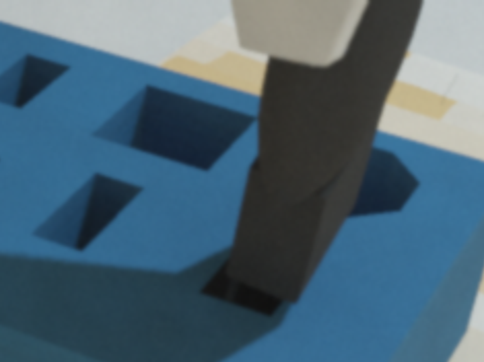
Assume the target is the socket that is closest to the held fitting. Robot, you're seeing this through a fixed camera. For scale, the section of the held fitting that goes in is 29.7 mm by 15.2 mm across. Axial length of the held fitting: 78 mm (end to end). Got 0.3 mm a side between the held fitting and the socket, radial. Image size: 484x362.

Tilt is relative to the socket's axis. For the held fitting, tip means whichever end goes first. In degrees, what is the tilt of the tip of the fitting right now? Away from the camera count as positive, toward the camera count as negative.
+14°
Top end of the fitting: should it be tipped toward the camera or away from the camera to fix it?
away
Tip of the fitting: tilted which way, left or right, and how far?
3° to the left
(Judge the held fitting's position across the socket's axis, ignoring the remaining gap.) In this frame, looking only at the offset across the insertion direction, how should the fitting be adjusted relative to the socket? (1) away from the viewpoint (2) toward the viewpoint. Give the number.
1
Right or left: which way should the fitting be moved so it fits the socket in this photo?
left
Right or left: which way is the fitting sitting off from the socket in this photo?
right
